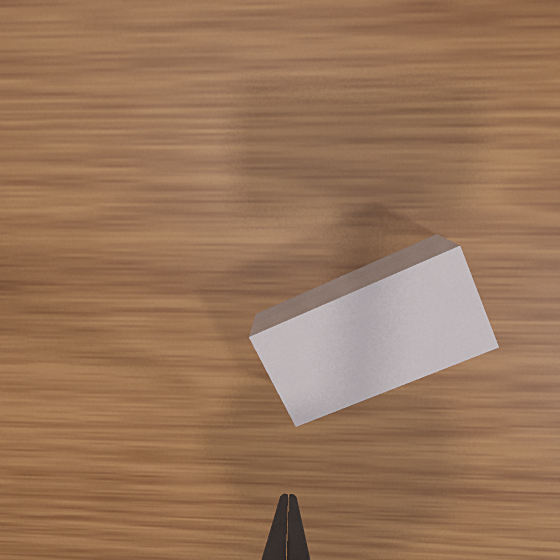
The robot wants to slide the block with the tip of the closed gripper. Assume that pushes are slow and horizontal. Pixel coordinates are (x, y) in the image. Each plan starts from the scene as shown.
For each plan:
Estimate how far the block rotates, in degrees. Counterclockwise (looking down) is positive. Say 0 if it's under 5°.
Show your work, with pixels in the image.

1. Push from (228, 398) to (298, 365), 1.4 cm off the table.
Center of mass: (367, 329)
The line of the push goes through the center of mass.
That leaves almost no lever to turn it.
Answer: 0

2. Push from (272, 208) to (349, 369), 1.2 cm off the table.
Center of mass: (367, 329)
Looking along the push, its line passes 1.1 cm right of the center of mass.
Pushing on the right turns it counterclockwise.
Answer: 39

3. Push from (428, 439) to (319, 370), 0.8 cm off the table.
Center of mass: (367, 329)
Looking along the push, its line passes 2.2 cm left of the center of mass.
Pushing on the left turns it clockwise.
Answer: -19

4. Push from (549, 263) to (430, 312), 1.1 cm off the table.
Center of mass: (367, 329)
Looking along the push, its line passes 0.3 cm left of the center of mass.
That leaves almost no lever to turn it.
Answer: 0

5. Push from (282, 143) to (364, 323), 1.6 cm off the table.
Center of mass: (367, 329)
The line of the push goes through the center of mass.
That leaves almost no lever to turn it.
Answer: 0

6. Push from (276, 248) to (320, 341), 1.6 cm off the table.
Center of mass: (367, 329)
Looking along the push, its line passes 1.5 cm right of the center of mass.
Pushing on the right turns it counterclockwise.
Answer: 20

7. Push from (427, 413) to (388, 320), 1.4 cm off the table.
Center of mass: (367, 329)
Looking along the push, its line passes 0.7 cm right of the center of mass.
Pushing on the right turns it counterclockwise.
Answer: 23

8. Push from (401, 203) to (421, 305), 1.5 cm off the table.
Center of mass: (367, 329)
Looking along the push, its line passes 1.8 cm left of the center of mass.
Pushing on the left turns it clockwise.
Answer: -21
